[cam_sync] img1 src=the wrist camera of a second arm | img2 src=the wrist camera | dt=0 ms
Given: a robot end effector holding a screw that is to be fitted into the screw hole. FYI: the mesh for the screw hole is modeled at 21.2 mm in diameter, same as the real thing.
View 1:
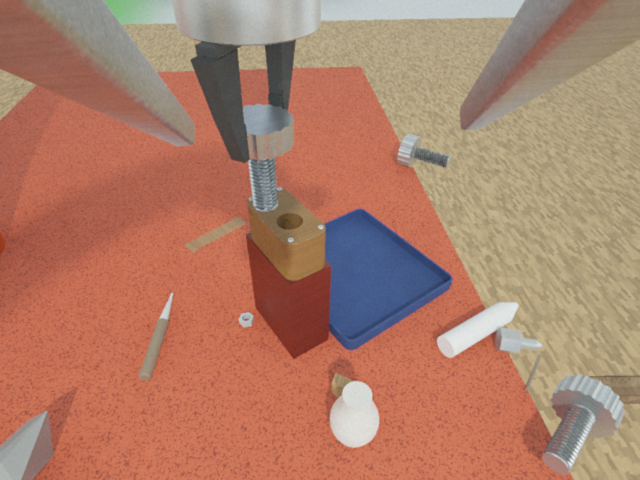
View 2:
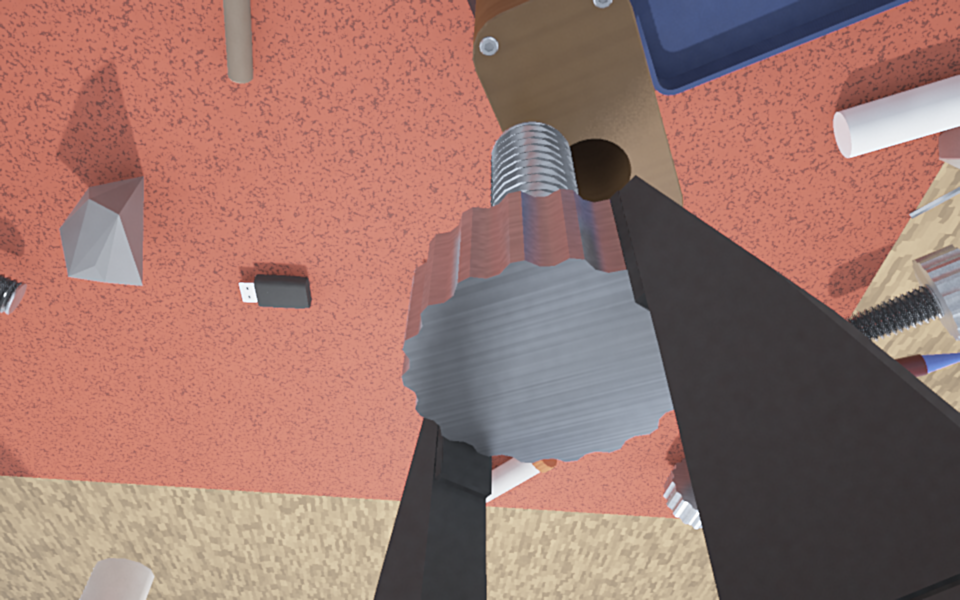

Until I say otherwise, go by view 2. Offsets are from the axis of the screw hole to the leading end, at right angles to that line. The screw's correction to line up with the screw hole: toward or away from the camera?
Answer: Away

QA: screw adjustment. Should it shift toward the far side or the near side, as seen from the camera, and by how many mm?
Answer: Far side, 14.2 mm

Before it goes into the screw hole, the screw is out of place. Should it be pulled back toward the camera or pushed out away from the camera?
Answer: Pushed out

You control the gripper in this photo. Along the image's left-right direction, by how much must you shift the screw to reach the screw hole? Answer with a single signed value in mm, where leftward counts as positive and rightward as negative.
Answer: -14.5 mm

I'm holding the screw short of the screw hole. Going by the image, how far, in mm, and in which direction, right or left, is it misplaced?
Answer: 14.5 mm, left
